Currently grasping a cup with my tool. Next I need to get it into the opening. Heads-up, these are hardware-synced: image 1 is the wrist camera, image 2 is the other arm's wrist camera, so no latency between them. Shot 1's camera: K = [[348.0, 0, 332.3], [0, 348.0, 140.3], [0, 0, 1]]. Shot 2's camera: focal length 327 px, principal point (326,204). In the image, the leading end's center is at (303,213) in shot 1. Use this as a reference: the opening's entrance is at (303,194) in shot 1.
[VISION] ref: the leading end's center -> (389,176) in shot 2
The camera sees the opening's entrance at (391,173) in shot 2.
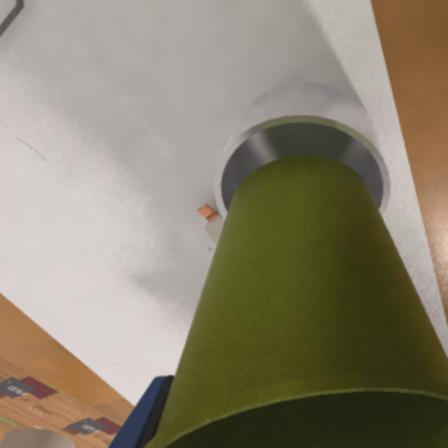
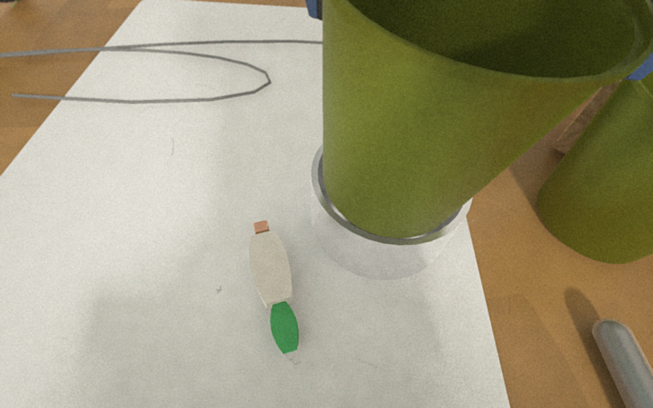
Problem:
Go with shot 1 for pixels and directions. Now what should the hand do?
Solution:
Tilt the cup's back end 5° left and 3° closer to the camera, pivoting on its leading end. Shift the cup 5 mm closer to the camera. Then slide it straight in.
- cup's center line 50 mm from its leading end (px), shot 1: (312,361)
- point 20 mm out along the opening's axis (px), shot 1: (301,234)
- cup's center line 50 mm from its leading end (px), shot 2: (442,59)
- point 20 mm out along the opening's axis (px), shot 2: (402,136)
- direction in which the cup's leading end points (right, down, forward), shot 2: [-0.09, 0.50, 0.86]
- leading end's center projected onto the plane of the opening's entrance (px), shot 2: (387,183)
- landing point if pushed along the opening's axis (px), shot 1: (303,206)
